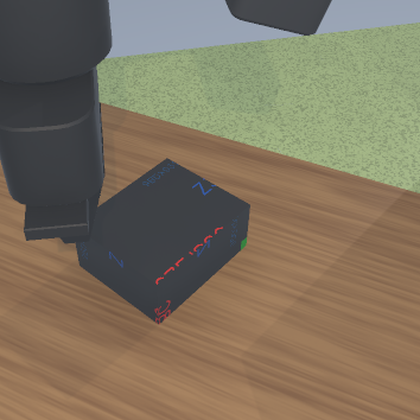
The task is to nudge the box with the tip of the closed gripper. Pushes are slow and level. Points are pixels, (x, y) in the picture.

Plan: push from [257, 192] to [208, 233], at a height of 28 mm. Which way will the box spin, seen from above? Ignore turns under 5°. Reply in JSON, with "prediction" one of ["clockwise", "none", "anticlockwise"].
{"prediction": "clockwise"}
